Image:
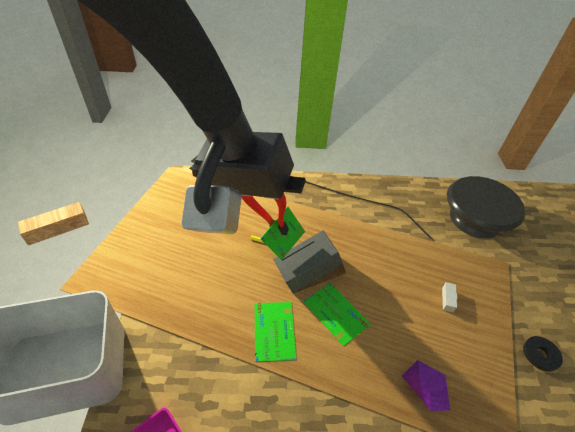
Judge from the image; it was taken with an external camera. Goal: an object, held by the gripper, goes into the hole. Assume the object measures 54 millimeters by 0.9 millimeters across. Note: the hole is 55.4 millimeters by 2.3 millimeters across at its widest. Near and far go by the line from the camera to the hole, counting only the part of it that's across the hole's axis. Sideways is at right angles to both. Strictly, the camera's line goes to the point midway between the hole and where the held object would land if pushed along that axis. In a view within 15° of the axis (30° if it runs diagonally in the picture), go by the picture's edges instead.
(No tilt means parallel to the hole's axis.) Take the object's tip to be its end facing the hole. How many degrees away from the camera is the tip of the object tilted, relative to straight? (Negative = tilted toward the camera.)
8°
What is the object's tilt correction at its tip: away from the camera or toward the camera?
The tip needs 8° toward the camera.
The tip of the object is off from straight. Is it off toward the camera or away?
away
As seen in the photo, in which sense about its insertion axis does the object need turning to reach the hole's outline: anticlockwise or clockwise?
clockwise
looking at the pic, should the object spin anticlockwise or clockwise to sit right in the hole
clockwise
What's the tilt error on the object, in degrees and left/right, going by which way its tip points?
5° right
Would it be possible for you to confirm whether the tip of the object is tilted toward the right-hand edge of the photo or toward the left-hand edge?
It is tilted toward the right-hand edge.
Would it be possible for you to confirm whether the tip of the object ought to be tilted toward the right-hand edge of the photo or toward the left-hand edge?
It ought to be tilted toward the left-hand edge.
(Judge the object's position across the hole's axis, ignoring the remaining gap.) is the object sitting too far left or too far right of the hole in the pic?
too far left
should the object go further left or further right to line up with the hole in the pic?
further right
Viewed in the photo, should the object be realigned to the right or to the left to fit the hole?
Right
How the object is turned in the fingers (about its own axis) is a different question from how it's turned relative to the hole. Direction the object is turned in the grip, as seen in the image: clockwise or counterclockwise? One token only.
clockwise
